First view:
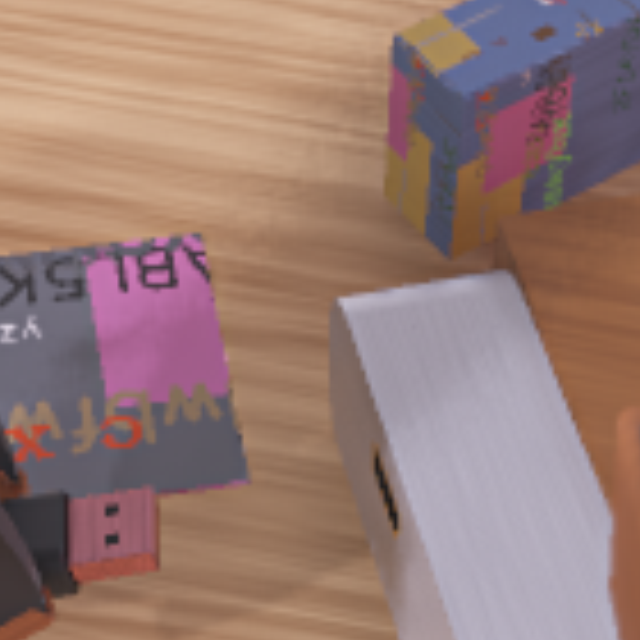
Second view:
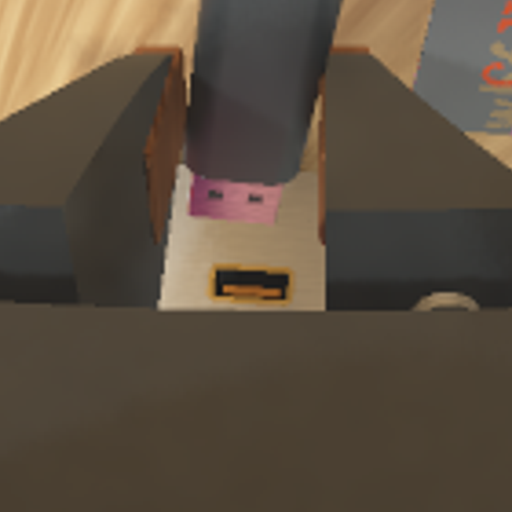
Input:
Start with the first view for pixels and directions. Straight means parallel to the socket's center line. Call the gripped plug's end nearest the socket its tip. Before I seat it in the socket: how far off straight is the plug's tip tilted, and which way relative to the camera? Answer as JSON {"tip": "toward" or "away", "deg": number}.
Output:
{"tip": "toward", "deg": 15}
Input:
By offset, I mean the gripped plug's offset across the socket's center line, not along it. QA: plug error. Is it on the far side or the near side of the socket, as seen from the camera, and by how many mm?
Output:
Near side, 1.1 mm
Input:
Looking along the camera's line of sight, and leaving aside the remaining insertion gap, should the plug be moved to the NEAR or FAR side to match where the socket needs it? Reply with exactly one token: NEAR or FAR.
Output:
FAR
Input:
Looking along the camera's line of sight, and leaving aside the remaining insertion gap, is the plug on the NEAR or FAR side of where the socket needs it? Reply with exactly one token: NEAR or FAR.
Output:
NEAR
